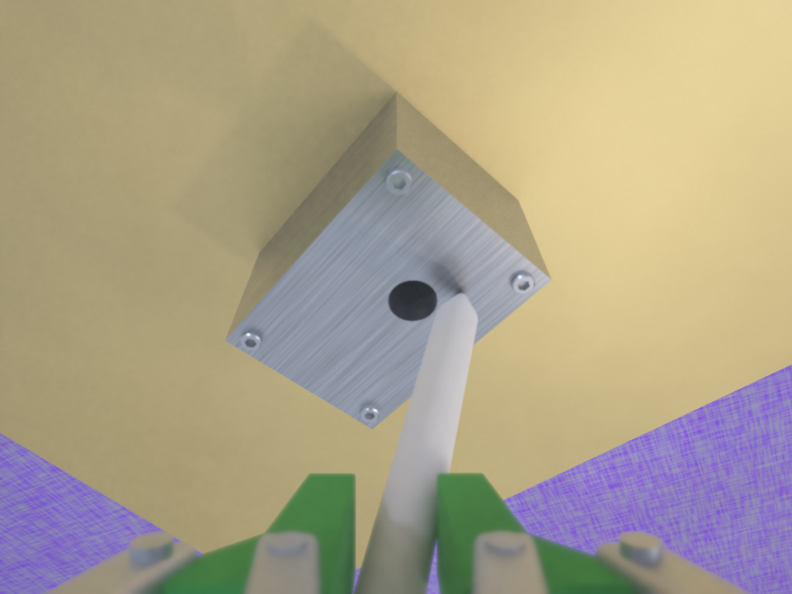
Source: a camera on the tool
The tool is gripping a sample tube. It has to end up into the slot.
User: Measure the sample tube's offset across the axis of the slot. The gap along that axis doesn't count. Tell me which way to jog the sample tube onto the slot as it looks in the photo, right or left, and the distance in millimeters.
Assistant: Left, 13.2 millimeters

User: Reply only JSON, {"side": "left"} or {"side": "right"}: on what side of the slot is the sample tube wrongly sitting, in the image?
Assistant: {"side": "right"}

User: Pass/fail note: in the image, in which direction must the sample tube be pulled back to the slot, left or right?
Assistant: Left

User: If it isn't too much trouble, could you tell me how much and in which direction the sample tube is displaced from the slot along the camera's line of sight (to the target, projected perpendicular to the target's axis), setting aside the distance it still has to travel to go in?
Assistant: 0.6 mm toward the camera

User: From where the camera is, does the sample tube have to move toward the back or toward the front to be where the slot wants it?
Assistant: back

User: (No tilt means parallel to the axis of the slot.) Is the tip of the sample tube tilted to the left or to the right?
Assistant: The tip is tilted to the right.

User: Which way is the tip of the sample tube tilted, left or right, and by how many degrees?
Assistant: Right, 13 degrees

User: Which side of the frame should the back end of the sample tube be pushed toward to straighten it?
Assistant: Right
